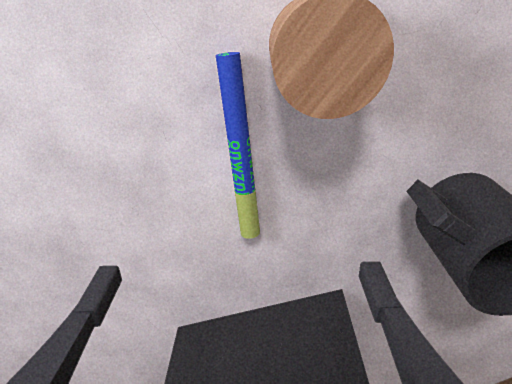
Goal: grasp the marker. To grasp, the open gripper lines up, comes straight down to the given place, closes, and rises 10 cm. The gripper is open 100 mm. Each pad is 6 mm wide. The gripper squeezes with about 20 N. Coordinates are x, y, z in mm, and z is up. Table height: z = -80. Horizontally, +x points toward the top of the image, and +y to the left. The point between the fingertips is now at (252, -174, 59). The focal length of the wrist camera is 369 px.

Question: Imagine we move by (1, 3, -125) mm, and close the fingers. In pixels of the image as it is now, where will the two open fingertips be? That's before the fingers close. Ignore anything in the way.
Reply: (173, 155) and (312, 152)

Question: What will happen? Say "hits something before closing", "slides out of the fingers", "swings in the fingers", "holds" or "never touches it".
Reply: slides out of the fingers

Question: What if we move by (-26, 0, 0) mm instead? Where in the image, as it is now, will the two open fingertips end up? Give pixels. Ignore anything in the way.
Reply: (131, 318) and (351, 315)

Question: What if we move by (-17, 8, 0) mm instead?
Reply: (110, 302) and (336, 299)

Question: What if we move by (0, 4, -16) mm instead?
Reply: (123, 249) and (341, 245)

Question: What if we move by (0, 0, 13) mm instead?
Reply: (110, 294) and (367, 291)
